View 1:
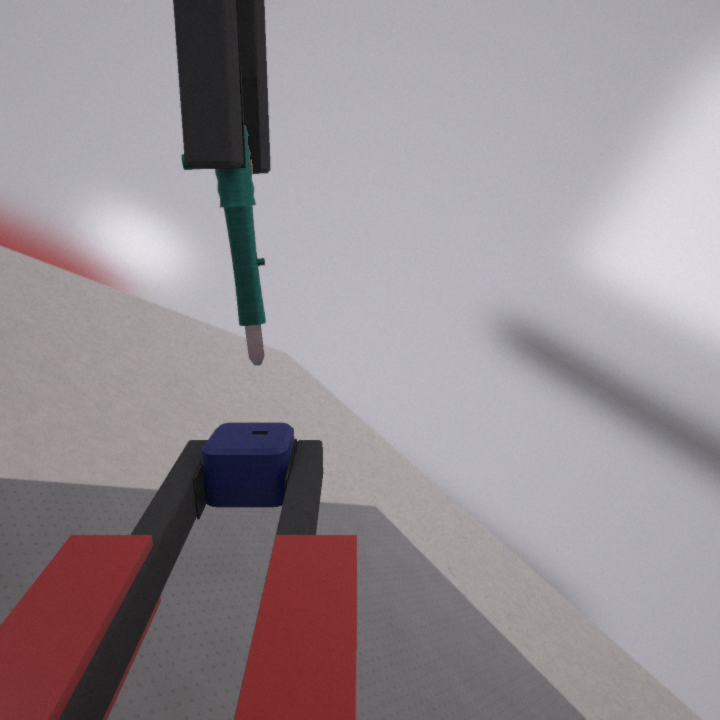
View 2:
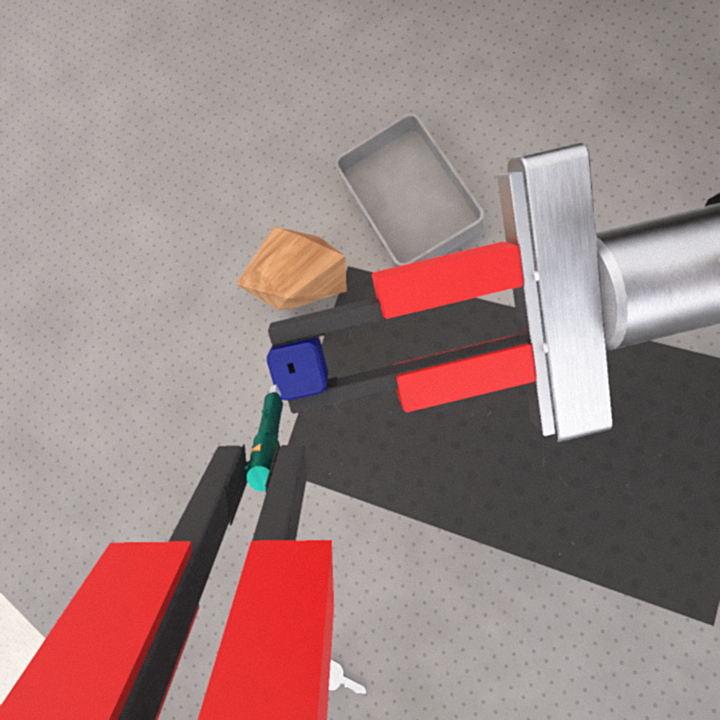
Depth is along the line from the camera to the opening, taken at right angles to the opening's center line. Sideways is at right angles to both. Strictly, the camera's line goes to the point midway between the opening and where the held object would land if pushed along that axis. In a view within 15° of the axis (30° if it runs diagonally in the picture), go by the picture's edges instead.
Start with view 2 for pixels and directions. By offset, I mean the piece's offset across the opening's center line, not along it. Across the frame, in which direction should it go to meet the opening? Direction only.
right
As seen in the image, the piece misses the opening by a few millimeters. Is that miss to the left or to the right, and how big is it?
To the left, 3 mm
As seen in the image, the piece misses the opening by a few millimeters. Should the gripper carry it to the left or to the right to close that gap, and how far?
To the right, 3 mm
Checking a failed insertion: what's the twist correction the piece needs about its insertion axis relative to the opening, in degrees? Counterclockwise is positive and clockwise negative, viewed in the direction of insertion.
-9°
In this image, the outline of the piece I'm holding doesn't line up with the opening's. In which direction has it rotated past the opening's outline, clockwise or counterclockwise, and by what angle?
Counterclockwise, 9°.
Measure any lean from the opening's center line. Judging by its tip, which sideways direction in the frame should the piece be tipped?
Right
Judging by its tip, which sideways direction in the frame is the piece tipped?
Left
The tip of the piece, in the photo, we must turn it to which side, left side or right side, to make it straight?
right
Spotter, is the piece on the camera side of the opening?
No
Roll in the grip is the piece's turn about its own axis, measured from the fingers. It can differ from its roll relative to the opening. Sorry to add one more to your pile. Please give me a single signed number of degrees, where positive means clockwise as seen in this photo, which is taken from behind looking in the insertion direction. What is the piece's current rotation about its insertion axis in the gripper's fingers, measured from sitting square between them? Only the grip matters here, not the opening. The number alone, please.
-20
